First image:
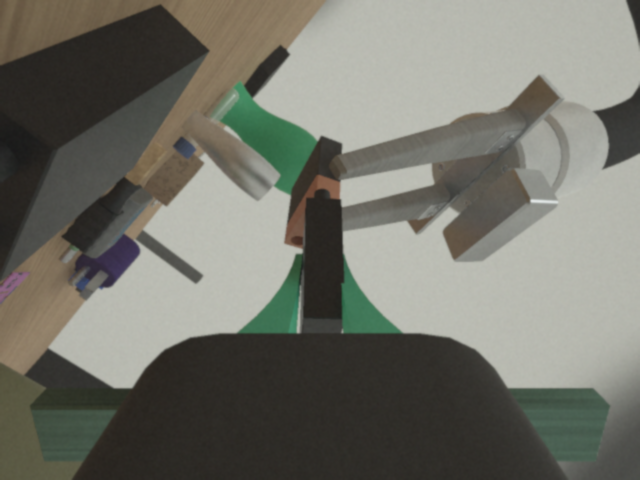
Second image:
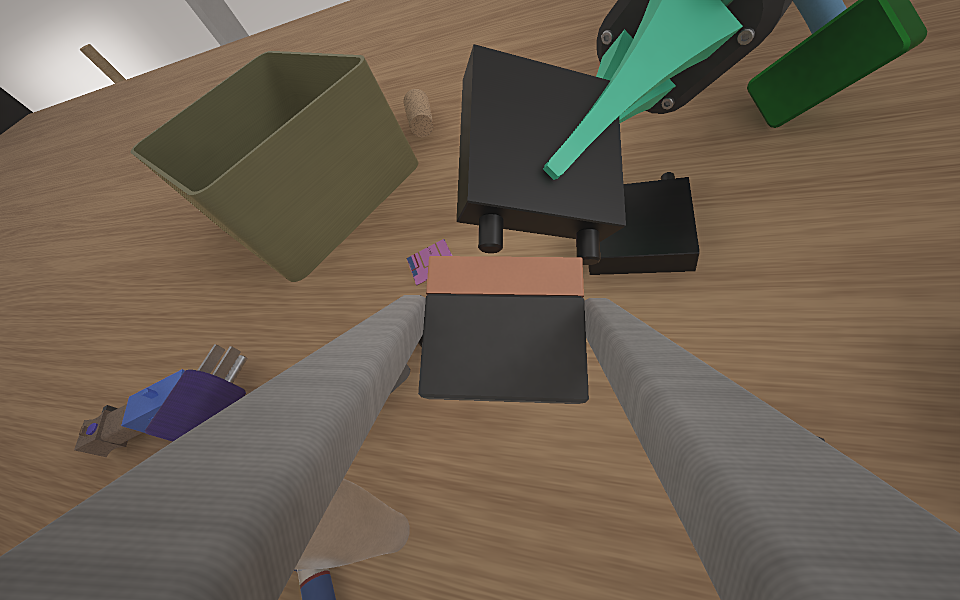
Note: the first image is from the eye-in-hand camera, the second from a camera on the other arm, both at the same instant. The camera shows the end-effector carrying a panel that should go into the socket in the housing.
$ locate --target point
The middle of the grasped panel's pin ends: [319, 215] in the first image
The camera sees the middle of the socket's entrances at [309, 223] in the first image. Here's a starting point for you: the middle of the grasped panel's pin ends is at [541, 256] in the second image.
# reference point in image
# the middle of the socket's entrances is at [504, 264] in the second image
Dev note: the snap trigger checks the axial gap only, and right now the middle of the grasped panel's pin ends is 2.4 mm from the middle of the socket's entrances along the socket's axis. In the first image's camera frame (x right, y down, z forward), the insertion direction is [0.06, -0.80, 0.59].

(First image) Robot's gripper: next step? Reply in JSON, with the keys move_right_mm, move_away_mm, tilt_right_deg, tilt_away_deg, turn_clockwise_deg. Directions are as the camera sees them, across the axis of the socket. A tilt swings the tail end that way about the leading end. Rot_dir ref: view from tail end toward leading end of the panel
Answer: {"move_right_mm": -3.9, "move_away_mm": 9.3, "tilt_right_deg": -4, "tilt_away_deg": -1, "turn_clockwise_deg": 19}

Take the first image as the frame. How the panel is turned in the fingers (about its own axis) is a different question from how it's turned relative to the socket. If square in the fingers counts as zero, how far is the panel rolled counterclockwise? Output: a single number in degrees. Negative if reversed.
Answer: -4
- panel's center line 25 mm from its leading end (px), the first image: [319, 265]
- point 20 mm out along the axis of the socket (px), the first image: [306, 260]
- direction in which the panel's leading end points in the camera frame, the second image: [-0.03, 0.97, -0.22]
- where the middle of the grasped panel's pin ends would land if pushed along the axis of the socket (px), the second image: [541, 264]
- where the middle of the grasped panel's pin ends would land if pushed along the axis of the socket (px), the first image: [319, 211]
